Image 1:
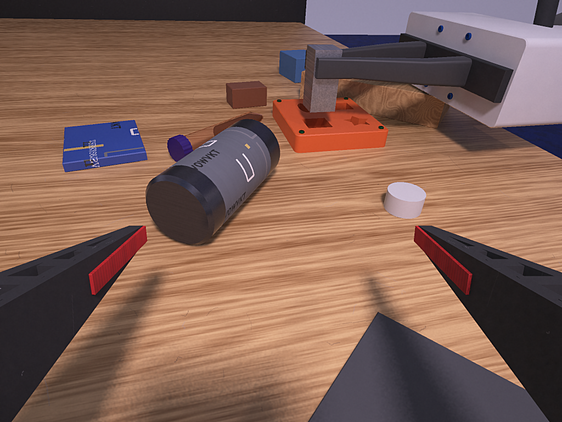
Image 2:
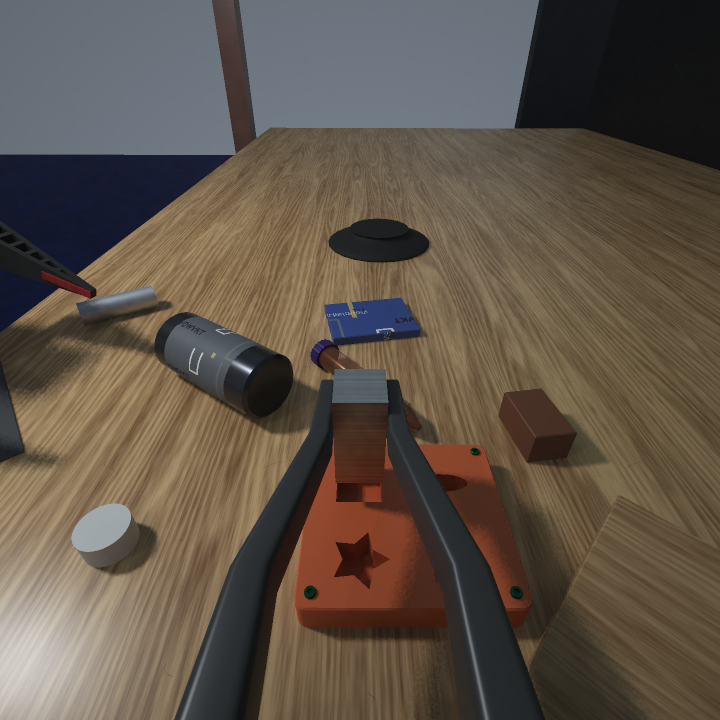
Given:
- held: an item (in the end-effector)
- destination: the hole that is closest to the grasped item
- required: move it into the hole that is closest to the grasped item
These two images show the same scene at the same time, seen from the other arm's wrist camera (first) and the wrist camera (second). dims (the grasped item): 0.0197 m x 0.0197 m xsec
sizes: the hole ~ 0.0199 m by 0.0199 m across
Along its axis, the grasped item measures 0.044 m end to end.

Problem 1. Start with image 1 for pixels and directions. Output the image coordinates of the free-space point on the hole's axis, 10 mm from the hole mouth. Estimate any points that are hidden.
[318, 110]

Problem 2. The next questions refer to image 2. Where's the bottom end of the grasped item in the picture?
[359, 464]

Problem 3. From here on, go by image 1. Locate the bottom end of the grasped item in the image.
[318, 107]

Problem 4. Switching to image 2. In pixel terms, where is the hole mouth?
[359, 482]

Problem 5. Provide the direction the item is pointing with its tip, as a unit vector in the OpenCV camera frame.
[-0.01, 0.81, 0.59]

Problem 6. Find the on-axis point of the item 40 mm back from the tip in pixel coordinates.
[360, 392]

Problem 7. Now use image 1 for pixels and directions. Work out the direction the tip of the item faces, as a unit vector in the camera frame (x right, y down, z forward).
[-0.04, 0.83, 0.56]

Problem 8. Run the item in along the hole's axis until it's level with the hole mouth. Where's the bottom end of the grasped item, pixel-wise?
[316, 122]

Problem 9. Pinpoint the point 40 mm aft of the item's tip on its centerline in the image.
[323, 52]

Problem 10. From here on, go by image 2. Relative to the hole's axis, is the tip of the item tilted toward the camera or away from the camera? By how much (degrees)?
0 degrees

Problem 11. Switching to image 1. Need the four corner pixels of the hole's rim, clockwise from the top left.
[301, 119], [324, 117], [332, 127], [308, 128]

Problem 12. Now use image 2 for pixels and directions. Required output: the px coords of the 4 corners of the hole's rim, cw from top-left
[338, 464], [380, 464], [382, 501], [336, 501]

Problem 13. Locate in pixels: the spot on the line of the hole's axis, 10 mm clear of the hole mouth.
[359, 467]

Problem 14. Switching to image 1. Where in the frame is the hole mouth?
[316, 122]

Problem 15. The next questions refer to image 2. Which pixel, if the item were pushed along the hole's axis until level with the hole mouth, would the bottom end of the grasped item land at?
[359, 482]
